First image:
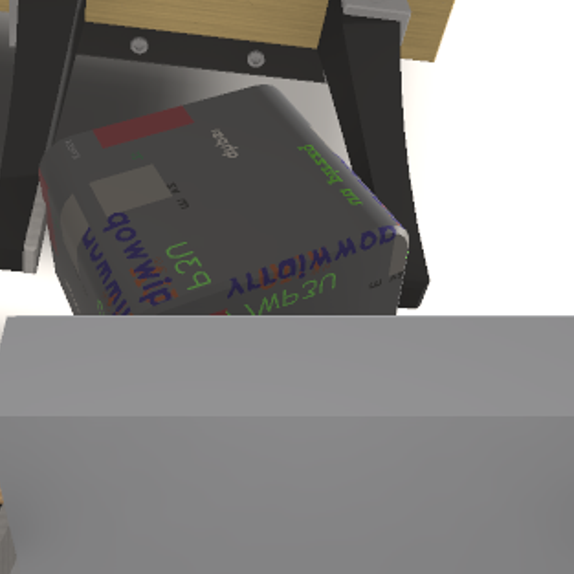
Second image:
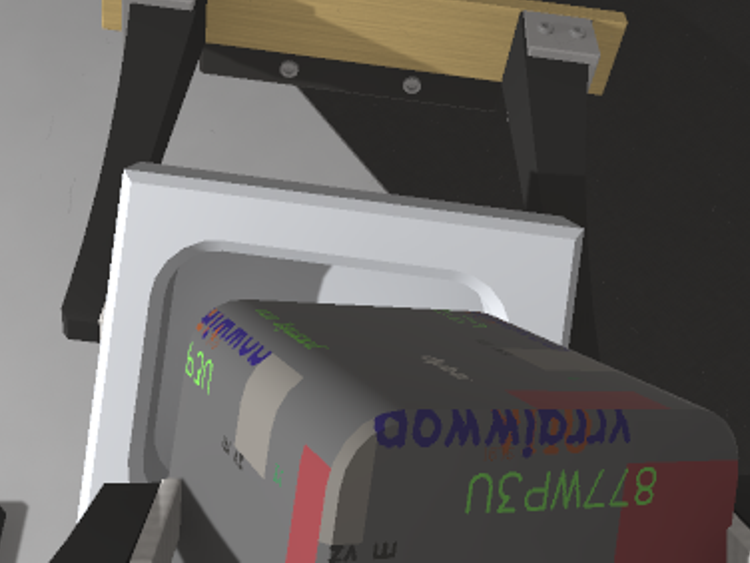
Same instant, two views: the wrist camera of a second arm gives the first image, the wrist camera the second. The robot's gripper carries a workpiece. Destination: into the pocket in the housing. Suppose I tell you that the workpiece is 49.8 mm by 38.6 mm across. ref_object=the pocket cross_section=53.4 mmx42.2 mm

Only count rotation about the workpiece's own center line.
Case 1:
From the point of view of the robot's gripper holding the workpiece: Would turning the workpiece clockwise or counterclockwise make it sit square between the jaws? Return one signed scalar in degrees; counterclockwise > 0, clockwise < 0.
9
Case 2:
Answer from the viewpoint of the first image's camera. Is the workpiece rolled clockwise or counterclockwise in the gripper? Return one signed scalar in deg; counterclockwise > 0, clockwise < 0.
9
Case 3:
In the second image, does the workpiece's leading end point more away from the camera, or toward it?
away
